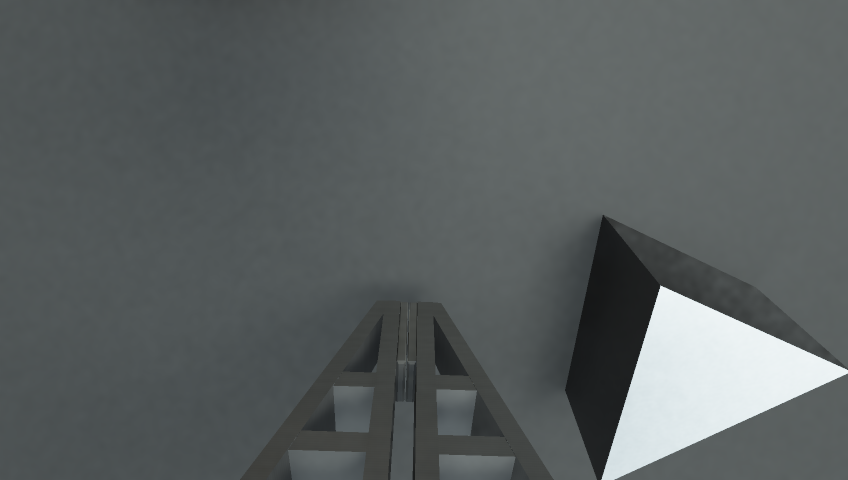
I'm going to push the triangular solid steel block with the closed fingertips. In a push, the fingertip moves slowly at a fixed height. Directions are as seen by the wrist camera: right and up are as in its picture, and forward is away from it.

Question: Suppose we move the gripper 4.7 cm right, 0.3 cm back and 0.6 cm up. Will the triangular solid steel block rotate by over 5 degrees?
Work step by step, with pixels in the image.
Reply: The push goes from [408, 320] to [659, 292].
In the image, it goes mostly right.
The center of mass is at [665, 342]. Projected to the push's height, it's at [659, 333].
The push's line passes above the center of mass.
Pushing right, above the center of mass, turns it clockwise.
Answer: Yes.

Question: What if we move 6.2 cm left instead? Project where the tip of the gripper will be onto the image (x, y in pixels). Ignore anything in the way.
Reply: [87, 320]

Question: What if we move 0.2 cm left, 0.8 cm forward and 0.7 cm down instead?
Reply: [401, 348]
